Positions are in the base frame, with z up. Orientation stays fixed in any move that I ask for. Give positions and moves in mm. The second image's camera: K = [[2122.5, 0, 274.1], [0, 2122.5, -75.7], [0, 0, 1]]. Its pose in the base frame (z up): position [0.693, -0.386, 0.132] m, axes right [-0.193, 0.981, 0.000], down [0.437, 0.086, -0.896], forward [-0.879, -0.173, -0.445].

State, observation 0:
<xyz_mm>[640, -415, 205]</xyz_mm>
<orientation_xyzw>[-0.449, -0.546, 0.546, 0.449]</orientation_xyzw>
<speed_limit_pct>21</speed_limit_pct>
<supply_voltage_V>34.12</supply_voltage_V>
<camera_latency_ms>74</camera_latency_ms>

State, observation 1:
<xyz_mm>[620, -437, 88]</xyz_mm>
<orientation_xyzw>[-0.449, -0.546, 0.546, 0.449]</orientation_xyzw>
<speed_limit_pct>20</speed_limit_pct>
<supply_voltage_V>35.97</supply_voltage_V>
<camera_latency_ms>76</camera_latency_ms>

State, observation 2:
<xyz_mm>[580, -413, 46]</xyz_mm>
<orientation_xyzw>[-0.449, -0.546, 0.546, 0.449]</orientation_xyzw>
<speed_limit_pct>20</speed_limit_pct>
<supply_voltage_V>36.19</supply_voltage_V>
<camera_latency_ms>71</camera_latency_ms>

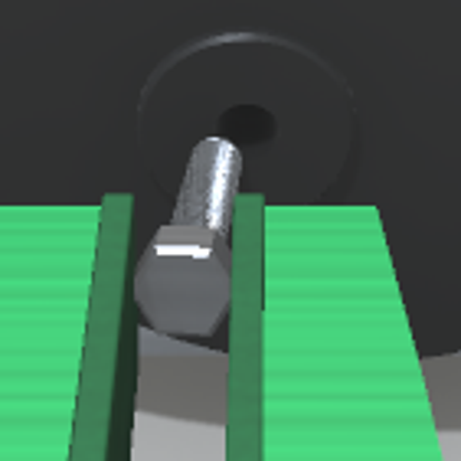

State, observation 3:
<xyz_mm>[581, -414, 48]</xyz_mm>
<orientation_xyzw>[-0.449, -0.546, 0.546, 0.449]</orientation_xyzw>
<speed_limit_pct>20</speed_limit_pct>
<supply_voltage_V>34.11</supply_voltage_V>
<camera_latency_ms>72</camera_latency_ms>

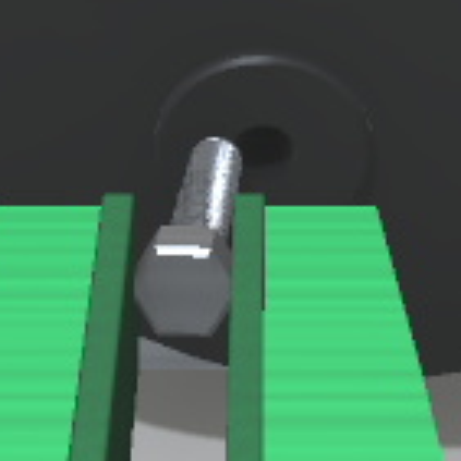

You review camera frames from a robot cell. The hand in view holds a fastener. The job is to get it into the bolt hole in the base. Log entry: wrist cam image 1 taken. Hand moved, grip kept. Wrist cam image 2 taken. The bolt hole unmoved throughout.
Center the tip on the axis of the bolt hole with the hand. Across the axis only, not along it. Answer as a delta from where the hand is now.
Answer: [-1, 3, 0]
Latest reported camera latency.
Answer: 72 ms
